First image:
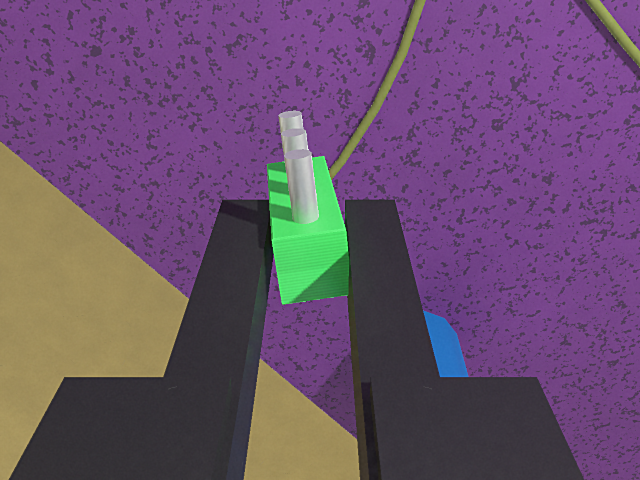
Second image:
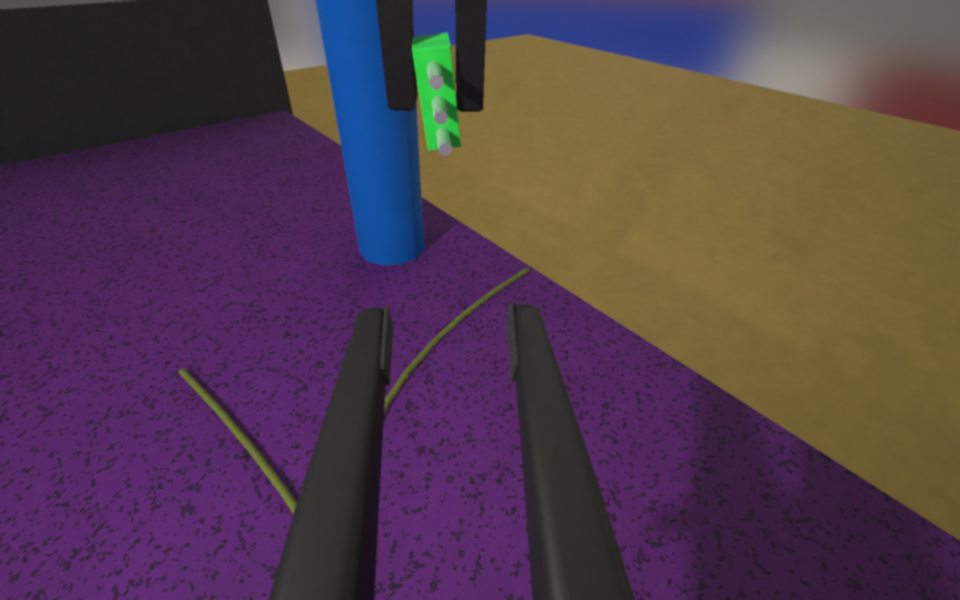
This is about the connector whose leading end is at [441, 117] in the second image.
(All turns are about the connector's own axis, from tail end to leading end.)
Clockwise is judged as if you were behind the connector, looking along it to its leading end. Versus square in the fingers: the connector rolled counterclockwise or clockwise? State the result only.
Clockwise
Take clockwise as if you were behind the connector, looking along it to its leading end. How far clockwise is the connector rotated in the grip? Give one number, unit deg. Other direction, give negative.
6
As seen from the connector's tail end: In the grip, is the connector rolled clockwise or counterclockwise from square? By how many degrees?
Clockwise, 6 degrees
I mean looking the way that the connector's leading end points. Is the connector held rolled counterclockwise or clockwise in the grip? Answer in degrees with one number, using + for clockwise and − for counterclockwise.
6
